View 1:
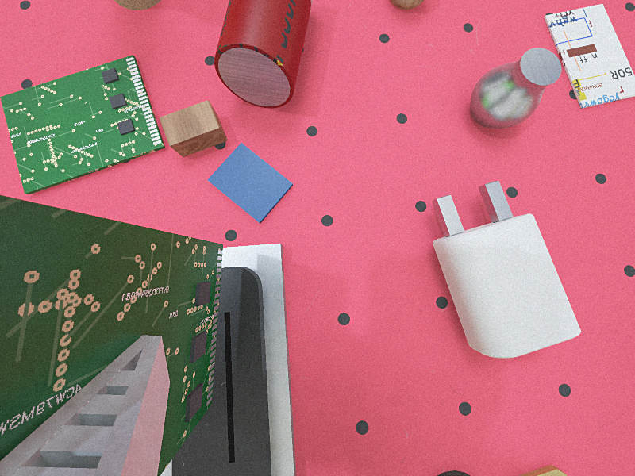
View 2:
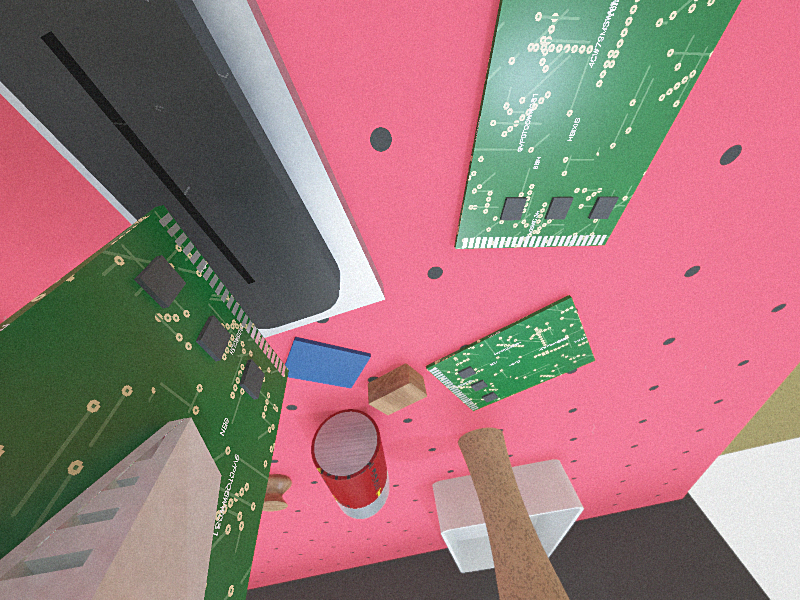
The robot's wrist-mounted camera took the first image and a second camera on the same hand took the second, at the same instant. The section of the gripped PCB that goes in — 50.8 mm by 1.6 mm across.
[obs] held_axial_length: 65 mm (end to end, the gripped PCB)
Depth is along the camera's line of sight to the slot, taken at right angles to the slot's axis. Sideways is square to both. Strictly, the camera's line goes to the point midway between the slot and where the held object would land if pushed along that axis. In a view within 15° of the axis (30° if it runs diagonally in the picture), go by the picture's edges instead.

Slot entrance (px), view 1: (229,384)
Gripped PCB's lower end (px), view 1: (215,320)
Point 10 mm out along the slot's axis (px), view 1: (218,400)
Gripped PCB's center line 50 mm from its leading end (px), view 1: (33,428)
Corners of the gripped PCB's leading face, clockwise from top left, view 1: (218,245), (223,246), (212,401), (207,401)
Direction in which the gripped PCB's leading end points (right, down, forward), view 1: [0.01, 0.11, 0.99]
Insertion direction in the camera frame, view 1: [-0.01, 0.12, 0.99]
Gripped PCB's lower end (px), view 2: (238,307)
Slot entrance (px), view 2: (176,191)
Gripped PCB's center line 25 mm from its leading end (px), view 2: (195,403)
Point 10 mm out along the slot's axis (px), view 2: (150,210)
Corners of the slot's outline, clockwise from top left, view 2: (40,37), (51,31), (255,281), (248,284)
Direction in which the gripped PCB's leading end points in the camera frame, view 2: [-0.11, -0.63, 0.77]
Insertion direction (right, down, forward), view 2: [-0.09, -0.64, 0.77]
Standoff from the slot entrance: 1.07 cm
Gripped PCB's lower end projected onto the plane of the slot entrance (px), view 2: (250,280)
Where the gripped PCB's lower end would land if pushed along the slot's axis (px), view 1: (226,314)

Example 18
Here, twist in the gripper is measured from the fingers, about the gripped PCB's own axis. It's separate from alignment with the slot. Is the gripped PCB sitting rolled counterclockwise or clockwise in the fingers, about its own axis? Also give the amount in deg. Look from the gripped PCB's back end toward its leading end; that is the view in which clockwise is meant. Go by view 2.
0 degrees

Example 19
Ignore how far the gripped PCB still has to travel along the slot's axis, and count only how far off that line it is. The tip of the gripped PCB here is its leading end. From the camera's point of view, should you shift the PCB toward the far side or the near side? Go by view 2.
The near side

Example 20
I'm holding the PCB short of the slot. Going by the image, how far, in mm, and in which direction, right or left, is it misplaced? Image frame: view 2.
22.7 mm, right

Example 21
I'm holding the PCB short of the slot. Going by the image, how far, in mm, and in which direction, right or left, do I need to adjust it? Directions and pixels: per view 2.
22.7 mm, left

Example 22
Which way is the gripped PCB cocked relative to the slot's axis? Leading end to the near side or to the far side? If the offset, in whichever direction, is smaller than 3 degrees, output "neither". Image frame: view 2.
neither

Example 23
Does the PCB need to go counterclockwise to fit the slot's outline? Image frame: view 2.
Yes

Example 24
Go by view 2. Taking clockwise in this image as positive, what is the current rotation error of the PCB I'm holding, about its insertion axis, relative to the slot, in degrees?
+6°

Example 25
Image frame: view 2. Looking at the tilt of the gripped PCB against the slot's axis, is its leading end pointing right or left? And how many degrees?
Left, 1 degree

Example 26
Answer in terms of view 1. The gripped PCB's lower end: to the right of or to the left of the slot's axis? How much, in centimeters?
Left, 0.20 cm

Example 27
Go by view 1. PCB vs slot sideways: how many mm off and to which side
2.0 mm, left
